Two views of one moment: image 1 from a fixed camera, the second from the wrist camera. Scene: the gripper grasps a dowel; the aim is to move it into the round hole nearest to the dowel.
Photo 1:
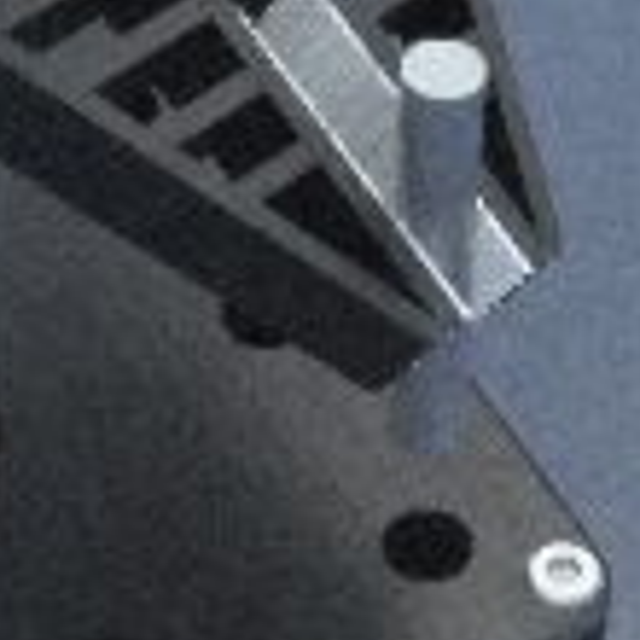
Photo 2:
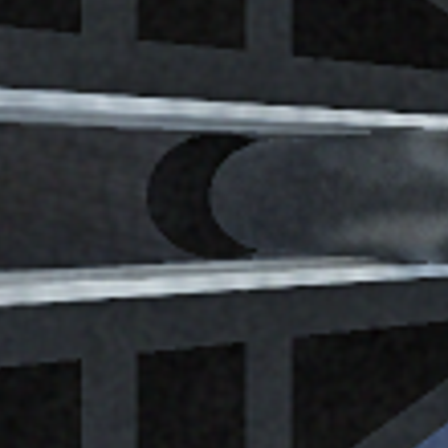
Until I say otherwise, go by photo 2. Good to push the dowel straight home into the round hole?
No. Move the dowel 0.9 mm right. Then slide it straight in.
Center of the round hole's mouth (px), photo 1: x=427, y=545
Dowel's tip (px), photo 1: x=425, y=427
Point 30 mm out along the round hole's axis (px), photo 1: x=440, y=314
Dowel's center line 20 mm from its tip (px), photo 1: x=433, y=265
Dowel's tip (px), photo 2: x=273, y=196
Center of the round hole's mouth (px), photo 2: x=222, y=195
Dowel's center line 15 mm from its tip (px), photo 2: x=358, y=196
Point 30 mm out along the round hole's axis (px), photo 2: x=377, y=195
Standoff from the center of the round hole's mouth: 15.1 mm
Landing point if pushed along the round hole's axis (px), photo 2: x=206, y=196
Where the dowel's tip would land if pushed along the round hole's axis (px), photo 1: x=420, y=539
